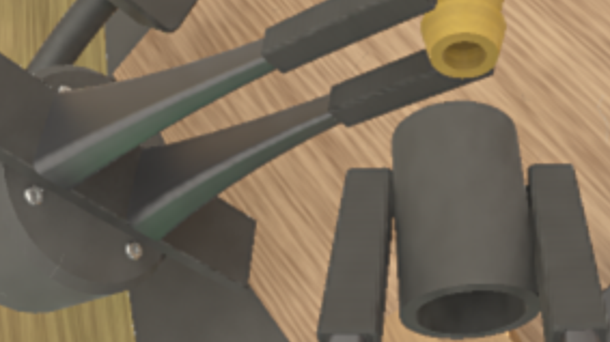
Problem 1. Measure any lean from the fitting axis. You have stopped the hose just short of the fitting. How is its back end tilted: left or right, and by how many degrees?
Right, 4°

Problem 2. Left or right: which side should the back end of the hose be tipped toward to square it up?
Left

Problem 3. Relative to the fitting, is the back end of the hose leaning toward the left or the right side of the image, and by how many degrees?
Toward the right side, 4 degrees

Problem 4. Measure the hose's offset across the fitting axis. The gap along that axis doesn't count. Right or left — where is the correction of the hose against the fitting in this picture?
Right

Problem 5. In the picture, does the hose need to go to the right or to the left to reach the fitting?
It needs to go to the right.
